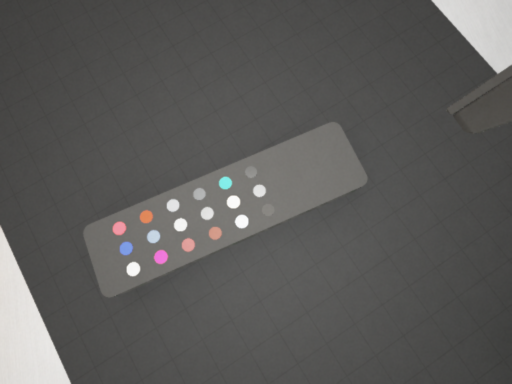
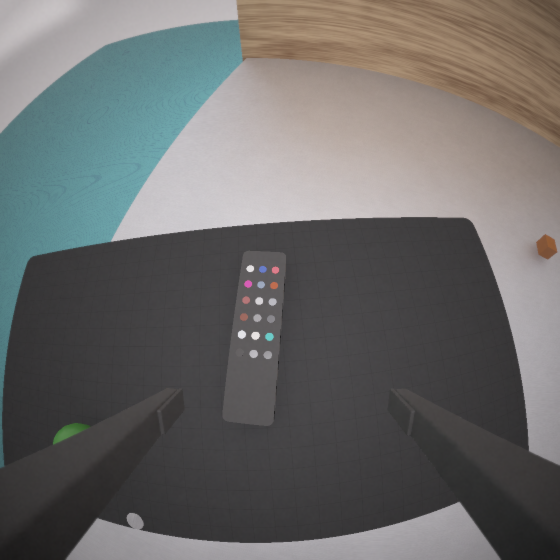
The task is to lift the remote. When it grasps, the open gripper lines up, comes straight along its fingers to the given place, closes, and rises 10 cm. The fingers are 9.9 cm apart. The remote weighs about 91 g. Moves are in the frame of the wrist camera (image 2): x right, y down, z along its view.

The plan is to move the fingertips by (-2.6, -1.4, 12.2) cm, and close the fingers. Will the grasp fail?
No.

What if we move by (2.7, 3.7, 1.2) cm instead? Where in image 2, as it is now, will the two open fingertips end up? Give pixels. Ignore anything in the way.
(244, 451) and (414, 441)

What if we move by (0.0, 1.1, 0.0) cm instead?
(186, 418) and (385, 419)
